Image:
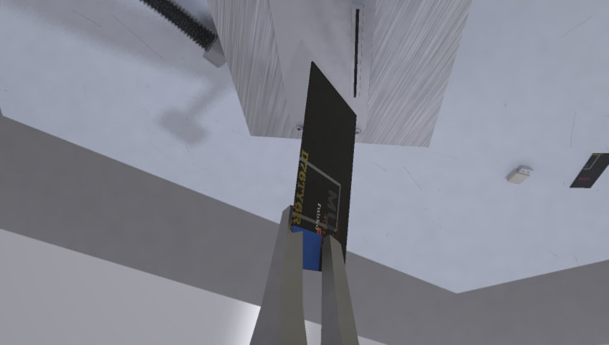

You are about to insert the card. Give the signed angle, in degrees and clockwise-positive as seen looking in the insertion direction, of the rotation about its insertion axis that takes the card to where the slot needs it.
+20°
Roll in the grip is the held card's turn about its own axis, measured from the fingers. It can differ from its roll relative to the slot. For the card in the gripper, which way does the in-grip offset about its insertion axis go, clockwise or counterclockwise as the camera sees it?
clockwise
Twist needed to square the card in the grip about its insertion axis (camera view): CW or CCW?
CCW
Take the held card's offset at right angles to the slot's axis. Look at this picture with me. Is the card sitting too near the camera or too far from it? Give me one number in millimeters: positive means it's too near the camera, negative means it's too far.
-1.8 mm
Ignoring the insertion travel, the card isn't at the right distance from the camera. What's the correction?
Bring it closer to the camera.
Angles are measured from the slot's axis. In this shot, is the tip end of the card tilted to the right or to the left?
It's tilted to the left.
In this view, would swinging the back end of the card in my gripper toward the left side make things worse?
No
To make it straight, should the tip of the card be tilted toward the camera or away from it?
The tip should be tilted 19° away from the camera.
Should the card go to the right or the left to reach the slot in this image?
The right
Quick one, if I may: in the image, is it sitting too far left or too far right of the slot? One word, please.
left
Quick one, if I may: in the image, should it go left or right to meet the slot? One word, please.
right
